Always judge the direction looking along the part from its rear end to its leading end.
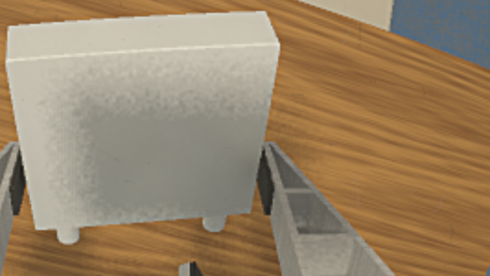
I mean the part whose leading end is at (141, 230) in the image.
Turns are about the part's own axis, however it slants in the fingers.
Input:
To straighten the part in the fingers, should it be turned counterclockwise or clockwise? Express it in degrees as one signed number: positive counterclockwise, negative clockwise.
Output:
-6

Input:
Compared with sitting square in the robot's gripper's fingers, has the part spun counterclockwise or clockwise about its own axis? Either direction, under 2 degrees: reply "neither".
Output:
counterclockwise
